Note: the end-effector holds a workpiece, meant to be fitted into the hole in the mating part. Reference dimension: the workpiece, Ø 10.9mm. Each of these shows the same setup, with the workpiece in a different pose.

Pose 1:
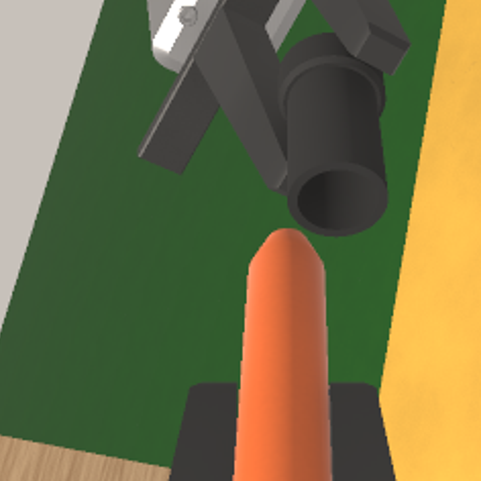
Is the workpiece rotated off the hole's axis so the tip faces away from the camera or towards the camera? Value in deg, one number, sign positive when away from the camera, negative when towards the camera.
8

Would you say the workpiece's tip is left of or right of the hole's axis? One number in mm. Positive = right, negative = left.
-7.6

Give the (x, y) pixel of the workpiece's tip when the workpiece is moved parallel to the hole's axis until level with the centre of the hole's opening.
[287, 242]

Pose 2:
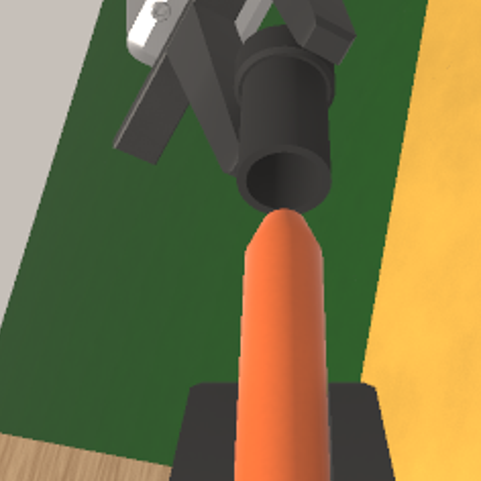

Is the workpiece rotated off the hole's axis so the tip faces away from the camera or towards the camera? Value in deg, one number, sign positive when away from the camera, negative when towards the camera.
0

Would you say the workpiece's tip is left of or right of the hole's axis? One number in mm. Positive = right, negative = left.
0.0

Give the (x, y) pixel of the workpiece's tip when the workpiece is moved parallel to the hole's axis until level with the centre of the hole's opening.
[284, 181]
